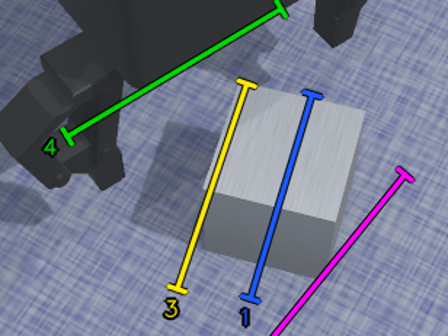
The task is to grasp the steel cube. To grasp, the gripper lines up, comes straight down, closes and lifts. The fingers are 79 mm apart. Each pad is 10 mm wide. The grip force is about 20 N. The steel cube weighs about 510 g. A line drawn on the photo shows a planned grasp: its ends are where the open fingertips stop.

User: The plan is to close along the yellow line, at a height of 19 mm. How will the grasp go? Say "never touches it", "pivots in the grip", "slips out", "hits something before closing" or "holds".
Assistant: holds
